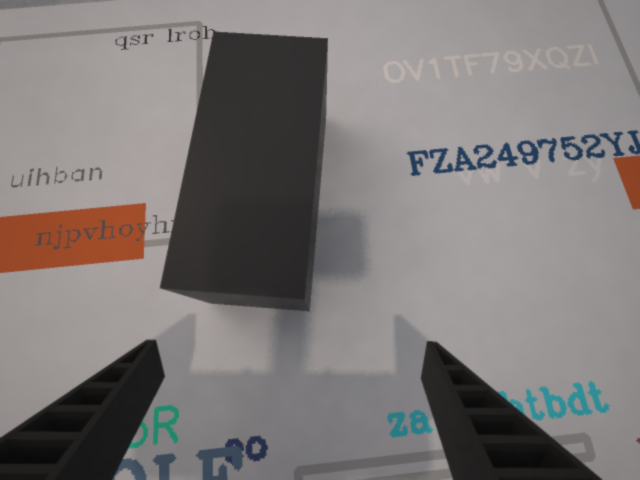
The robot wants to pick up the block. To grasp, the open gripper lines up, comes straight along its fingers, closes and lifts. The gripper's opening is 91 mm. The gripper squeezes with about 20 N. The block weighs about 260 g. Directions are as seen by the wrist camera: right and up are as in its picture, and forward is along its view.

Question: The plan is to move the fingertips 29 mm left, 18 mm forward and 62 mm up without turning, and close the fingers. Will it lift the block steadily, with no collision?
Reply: Yes

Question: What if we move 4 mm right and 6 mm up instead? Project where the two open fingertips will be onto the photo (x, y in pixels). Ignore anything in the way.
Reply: (172, 339) and (435, 341)

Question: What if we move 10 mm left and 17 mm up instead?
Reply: (131, 308) and (394, 310)

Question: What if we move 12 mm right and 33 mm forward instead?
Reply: (222, 332) and (427, 333)
